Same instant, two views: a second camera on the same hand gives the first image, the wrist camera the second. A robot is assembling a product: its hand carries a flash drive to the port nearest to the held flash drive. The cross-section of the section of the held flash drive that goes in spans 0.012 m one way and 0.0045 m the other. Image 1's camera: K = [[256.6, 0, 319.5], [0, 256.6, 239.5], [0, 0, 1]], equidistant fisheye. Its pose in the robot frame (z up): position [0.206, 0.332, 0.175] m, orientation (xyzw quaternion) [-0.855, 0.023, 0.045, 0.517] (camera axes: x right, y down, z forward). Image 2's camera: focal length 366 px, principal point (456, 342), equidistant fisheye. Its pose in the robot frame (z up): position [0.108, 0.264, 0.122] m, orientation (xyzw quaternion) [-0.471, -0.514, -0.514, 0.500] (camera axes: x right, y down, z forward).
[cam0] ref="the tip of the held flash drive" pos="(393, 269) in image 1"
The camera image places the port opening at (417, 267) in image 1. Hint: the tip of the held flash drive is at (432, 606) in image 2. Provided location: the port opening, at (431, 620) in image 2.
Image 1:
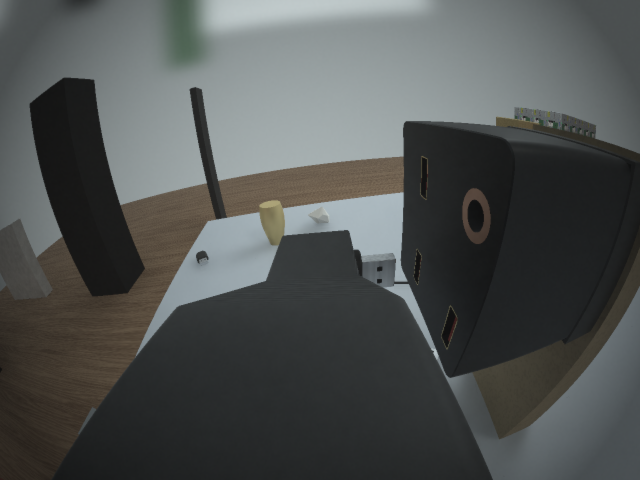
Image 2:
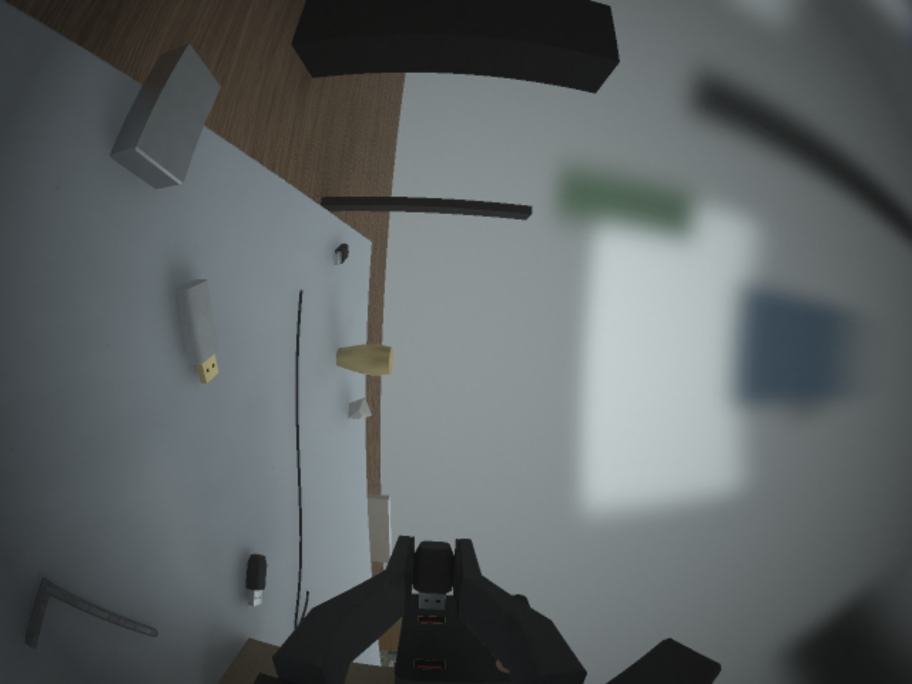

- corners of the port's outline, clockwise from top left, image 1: (417, 248), (421, 256), (417, 284), (413, 276)
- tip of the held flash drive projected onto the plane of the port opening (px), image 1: (417, 267)
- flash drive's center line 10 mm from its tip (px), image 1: (366, 272)
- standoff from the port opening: 0.0092 m
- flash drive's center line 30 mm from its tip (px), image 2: (434, 556)
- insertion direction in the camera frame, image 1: [0.99, -0.09, -0.05]
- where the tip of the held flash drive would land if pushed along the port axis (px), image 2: (431, 620)
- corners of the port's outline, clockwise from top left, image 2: (418, 616), (444, 617), (444, 623), (417, 622)
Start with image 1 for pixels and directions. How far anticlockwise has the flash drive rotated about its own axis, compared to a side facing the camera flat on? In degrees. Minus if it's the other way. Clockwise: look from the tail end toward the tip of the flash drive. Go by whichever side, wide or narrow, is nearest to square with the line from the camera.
-36
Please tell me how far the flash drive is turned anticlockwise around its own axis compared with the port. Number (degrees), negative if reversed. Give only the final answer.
0
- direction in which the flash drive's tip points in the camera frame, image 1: [1.00, -0.08, -0.05]
